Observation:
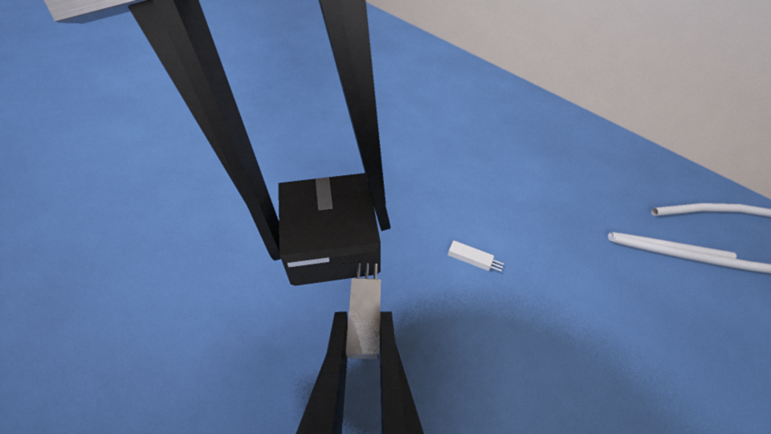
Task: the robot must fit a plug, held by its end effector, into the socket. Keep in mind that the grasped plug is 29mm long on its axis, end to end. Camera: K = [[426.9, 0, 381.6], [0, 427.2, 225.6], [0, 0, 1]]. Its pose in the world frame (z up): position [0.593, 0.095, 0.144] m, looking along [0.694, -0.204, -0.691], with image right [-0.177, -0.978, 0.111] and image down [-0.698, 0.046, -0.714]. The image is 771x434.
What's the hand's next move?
Swing the plug's back end 10 degrees to the right and 3 degrees away from the viewer, pivoting on its tip. Move the plug 4.5 mm to the left and 0.6 mm toward the viewer. Then push it straight in.

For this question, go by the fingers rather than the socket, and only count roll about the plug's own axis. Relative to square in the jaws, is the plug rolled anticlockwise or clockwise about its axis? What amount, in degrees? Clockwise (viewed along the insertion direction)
0 degrees

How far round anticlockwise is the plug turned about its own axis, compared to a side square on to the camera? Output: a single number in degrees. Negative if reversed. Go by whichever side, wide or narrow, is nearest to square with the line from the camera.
2

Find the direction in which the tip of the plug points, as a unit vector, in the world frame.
[0.97, -0.19, 0.14]

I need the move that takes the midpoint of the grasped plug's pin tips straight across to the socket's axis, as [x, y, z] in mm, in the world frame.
[0.0, 4.5, -0.2]

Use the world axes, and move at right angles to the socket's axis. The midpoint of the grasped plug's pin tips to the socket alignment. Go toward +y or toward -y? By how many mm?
4.5 mm +y

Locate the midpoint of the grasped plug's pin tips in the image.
[367, 264]

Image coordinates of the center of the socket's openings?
[352, 262]

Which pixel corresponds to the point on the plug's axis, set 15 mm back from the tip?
[364, 308]

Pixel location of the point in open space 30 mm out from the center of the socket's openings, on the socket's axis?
[365, 359]

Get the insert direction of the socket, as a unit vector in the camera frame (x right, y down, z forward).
[-0.16, -0.81, 0.57]

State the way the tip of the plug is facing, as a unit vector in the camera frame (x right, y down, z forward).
[0.02, -0.78, 0.62]

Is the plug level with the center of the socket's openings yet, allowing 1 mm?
yes

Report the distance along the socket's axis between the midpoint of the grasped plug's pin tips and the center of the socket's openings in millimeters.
0.9 mm

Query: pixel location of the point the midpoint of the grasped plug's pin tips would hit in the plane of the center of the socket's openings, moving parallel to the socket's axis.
[366, 261]

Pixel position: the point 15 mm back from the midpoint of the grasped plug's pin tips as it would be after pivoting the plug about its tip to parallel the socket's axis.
[374, 309]
